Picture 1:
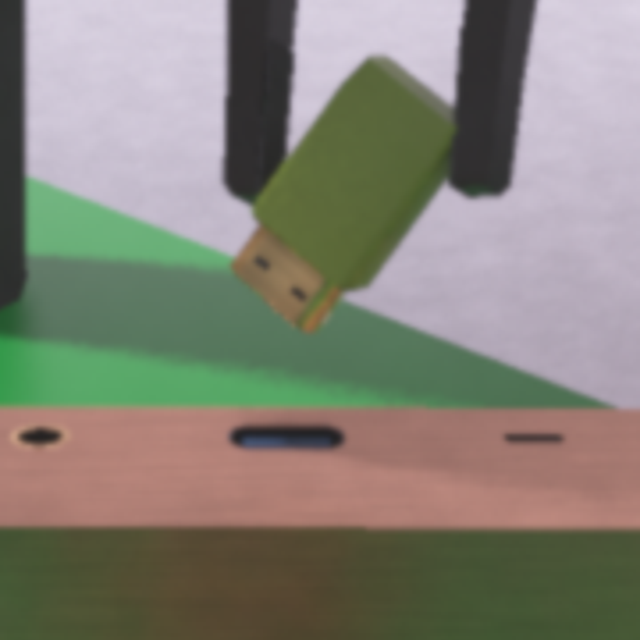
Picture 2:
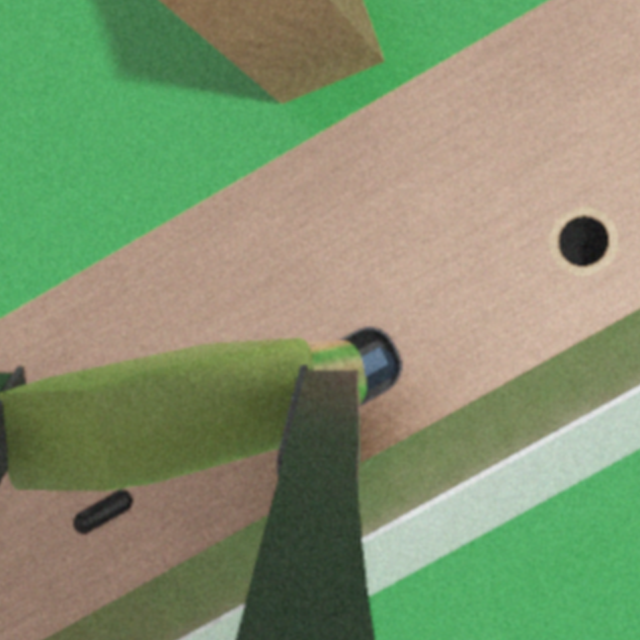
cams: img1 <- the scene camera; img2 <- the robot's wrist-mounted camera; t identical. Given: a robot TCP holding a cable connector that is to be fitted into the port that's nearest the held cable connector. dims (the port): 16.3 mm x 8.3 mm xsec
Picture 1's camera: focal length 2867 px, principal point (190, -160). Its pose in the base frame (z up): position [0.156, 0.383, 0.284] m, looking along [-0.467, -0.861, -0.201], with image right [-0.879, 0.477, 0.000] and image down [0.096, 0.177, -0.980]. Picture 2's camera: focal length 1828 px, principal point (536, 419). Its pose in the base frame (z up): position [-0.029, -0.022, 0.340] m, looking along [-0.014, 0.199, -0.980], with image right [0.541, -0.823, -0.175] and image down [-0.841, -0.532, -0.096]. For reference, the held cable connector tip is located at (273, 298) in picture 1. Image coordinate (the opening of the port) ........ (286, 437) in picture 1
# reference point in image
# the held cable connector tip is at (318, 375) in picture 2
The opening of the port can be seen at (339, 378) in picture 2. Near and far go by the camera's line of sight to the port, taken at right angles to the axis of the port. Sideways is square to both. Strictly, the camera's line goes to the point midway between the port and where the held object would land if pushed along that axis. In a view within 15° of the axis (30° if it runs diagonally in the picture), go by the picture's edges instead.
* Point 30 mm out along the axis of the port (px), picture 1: (288, 239)
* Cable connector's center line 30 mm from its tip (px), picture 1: (392, 133)
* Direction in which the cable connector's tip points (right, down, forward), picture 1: [-0.56, 0.81, 0.16]
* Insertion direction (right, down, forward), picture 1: [0.00, 0.98, 0.20]
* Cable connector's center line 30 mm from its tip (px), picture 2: (110, 426)
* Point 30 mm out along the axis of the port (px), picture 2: (263, 347)
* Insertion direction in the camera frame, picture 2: [0.18, 0.10, 0.98]
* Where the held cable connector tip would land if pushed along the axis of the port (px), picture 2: (364, 394)
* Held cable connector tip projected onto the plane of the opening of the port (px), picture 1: (272, 428)
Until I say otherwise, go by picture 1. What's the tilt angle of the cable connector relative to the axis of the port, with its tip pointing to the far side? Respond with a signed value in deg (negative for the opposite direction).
-1
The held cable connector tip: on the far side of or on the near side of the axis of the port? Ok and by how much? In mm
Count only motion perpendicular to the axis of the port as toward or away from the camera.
Far side, 3.3 mm
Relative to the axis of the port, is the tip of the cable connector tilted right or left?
Left
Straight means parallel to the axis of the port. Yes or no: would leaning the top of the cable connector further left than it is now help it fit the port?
yes
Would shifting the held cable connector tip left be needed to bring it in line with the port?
No
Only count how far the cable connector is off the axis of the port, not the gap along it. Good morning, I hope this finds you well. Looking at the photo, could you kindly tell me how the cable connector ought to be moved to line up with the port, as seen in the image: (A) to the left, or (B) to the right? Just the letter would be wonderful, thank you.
B
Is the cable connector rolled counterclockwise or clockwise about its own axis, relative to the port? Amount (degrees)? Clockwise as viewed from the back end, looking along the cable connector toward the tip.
Clockwise, 27 degrees
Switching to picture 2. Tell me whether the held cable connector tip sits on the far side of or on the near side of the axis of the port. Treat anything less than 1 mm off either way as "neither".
Near side
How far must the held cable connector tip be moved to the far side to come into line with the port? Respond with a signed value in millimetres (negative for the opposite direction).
3.8
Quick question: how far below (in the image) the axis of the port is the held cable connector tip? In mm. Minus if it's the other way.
0.6
